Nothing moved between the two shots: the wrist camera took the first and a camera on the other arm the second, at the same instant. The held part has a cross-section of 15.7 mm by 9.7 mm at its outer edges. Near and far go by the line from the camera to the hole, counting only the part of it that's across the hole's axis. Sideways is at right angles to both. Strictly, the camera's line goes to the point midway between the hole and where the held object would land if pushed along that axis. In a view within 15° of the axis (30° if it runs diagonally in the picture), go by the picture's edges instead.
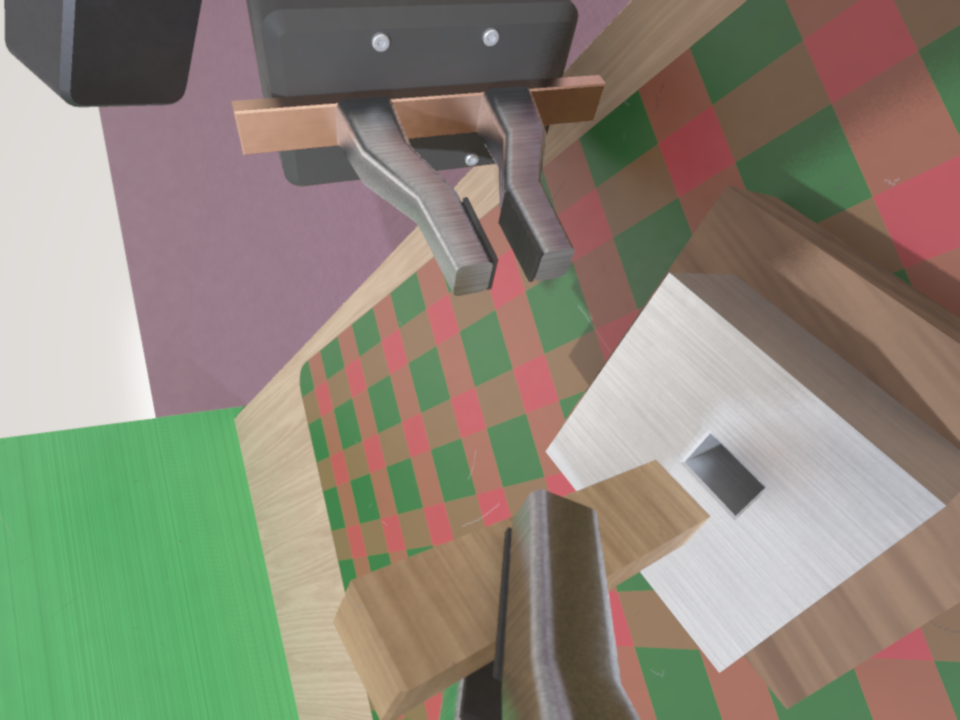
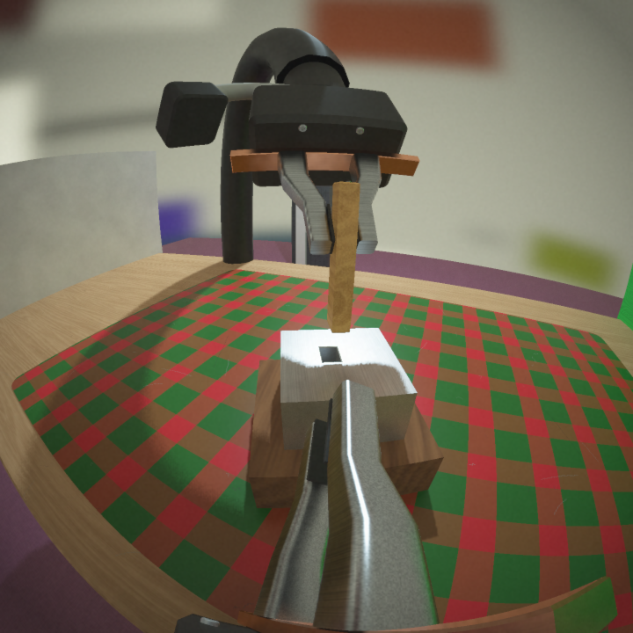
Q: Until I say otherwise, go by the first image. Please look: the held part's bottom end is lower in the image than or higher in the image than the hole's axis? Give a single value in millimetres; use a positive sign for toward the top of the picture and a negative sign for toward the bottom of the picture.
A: -0.8

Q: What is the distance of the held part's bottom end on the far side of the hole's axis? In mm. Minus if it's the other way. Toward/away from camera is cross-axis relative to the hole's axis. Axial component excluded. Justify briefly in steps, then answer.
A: The first image: tip at (671, 500), hole at (721, 474)
The second image: tip at (337, 327), hole at (330, 353)
Let g be the gap along the axis, d the offset away from the first image's camera, and s the offset downward in the first image
s ≈ 0.8 mm
In the first image it looks 11.7 mm out along the axis: 0.51 g + 0.86 d = 11.7
In the second image it looks 14.7 mm out along the axis: 0.85 g - 0.08 d + 0.52 s = 14.7
Solving: g = 17.1 mm, d = 3.4 mm
=> 3.4

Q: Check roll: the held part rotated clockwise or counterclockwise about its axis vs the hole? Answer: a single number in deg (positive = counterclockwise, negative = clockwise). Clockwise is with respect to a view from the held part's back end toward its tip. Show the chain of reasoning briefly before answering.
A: Across its tip, its midline runs from (647, 475) to (696, 527)
Matched to the hole, that would run from (648, 475) to (696, 527)
So it's rolled about 1° counterclockwise
=> 1

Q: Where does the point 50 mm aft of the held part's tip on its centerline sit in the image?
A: (504, 583)

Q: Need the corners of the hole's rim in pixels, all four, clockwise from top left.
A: (709, 433), (764, 488), (734, 516), (683, 462)

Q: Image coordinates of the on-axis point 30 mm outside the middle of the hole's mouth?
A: (647, 506)

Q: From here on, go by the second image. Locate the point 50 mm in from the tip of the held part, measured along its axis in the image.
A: (343, 234)

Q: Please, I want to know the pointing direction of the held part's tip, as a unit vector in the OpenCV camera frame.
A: [-0.03, 0.92, 0.40]

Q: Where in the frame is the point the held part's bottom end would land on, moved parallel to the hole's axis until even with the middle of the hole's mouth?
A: (336, 354)

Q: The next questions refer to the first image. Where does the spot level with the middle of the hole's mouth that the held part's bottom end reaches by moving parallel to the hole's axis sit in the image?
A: (710, 483)

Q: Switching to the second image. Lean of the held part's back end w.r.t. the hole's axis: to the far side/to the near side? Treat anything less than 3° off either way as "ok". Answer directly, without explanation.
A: ok

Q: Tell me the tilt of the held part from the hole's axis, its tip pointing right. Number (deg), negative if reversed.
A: -1

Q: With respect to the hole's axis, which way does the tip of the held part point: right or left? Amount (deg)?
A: Left, 1°
